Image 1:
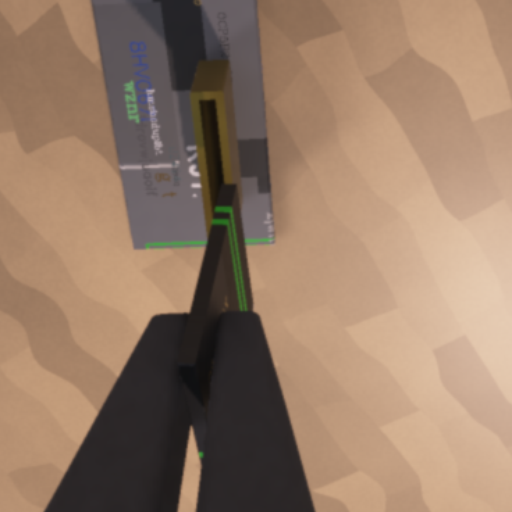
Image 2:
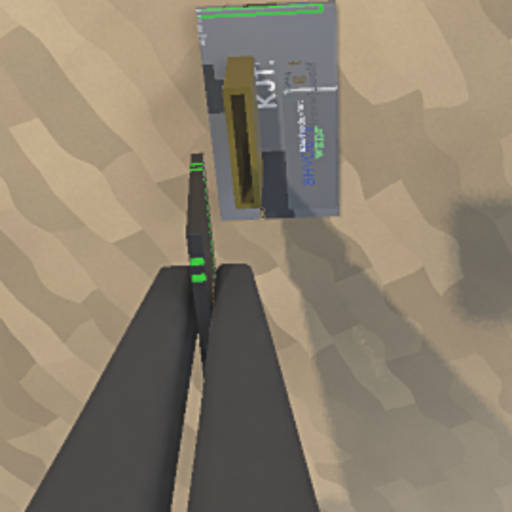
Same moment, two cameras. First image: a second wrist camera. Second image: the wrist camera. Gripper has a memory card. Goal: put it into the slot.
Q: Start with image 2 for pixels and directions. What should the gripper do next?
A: Tilt the memory card's tail end 3 deg left and 13 deg to the far side, pivoting on its leading end. Move the memory card 5.4 mm right. Then guide it straight in.
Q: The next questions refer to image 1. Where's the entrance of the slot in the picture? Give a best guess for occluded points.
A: [215, 169]
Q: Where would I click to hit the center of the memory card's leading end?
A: [238, 247]
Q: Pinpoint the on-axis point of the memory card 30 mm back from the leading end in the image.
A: [203, 415]
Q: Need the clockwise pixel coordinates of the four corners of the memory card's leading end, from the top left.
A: [221, 182], [237, 182], [254, 304], [240, 304]
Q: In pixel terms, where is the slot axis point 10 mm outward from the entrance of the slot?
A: [209, 199]
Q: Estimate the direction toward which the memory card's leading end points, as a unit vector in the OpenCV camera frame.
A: [0.10, -0.71, 0.70]
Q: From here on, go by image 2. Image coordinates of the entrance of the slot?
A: [242, 151]
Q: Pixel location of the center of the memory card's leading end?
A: [204, 219]
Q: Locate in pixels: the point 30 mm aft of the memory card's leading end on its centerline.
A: [203, 306]
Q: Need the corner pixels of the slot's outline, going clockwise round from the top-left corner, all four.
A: [230, 94], [244, 94], [254, 203], [241, 203]
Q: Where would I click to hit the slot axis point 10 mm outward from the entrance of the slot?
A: [240, 179]
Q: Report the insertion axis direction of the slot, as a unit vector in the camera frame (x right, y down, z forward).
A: [0.01, -0.60, 0.80]
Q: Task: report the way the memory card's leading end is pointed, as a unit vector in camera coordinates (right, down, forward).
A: [-0.09, -0.42, 0.90]
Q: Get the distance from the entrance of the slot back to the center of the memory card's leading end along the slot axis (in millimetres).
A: 23.4 mm
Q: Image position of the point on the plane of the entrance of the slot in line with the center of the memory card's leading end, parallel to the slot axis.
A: [214, 149]
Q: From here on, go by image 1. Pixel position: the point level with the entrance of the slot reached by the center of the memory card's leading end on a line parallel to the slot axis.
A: [248, 172]
